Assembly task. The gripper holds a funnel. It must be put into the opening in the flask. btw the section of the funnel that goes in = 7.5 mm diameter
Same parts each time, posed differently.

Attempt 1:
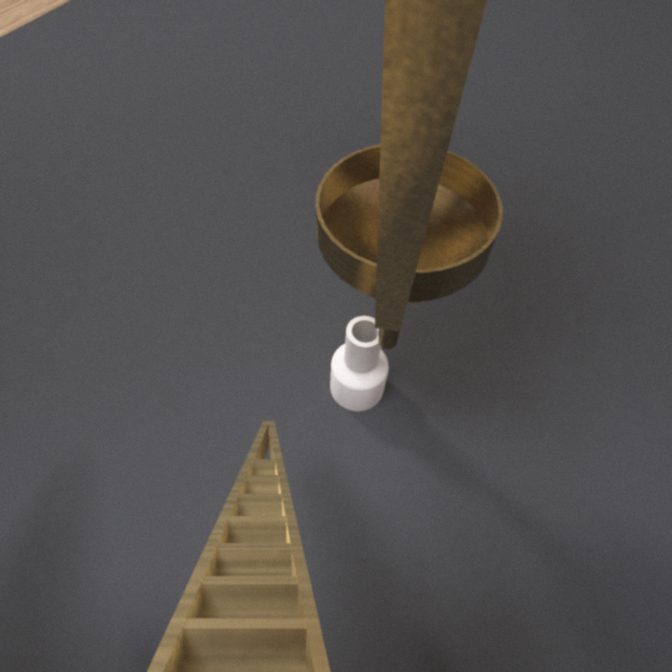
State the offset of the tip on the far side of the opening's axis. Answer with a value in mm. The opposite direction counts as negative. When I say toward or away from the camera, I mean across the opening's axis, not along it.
-2.6
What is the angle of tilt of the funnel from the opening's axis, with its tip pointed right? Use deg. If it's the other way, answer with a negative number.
2
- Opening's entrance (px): (365, 331)

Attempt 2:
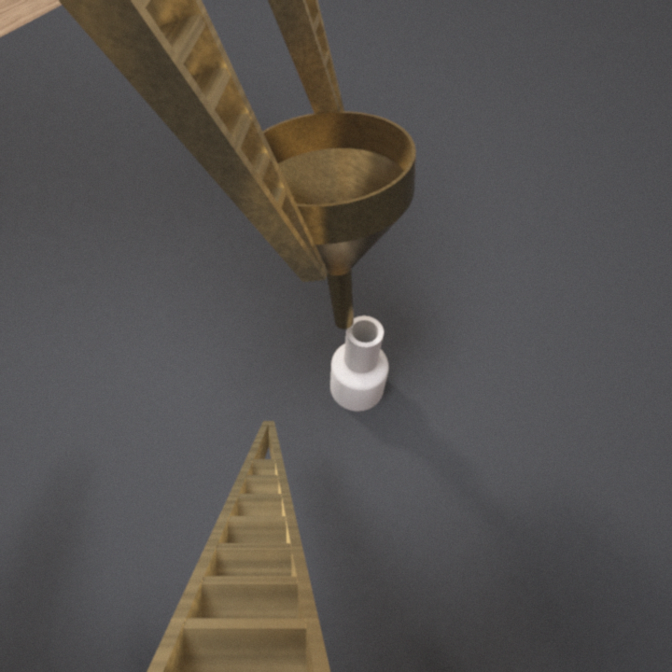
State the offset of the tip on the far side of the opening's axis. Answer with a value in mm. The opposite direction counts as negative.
0.2
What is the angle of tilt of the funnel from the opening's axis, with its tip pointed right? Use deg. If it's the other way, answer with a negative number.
8
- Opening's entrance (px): (365, 331)
